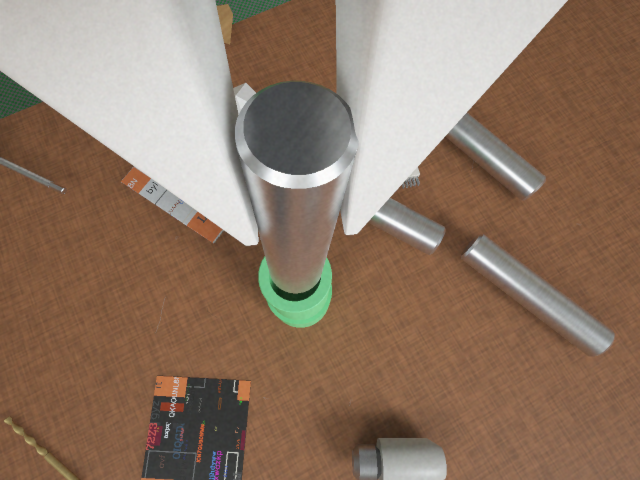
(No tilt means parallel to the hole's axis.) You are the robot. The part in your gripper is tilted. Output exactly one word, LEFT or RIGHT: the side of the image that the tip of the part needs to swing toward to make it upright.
RIGHT
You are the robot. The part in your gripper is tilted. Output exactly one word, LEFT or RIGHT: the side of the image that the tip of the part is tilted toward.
LEFT
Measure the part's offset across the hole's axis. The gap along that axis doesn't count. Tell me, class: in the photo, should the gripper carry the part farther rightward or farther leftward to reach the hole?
It should carry it farther leftward.
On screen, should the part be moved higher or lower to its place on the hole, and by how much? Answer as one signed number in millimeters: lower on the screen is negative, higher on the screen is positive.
+0.9 mm
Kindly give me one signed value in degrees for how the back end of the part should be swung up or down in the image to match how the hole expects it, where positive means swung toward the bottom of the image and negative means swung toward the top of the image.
+3°
